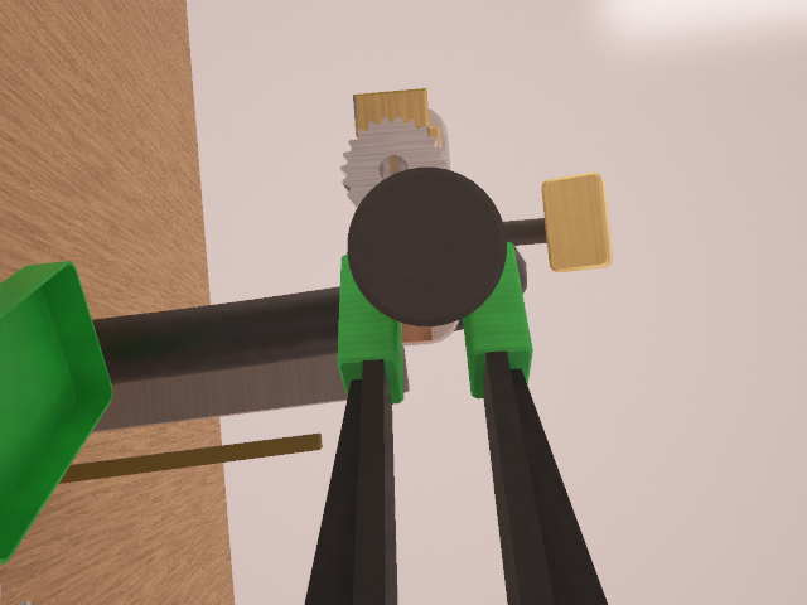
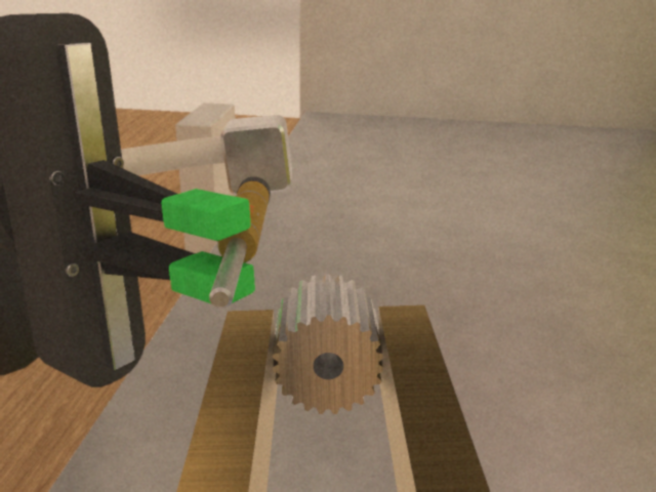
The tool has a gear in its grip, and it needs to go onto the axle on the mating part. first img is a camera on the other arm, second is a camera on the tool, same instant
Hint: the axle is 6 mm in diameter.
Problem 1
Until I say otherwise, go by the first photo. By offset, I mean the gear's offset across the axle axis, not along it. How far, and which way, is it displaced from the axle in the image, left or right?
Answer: 8.5 mm left
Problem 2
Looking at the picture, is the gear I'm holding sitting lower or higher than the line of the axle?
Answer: higher
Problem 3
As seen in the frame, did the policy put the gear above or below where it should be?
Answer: Above
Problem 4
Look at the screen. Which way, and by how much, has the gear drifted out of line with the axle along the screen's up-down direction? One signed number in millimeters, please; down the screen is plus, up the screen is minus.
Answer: -26.7 mm
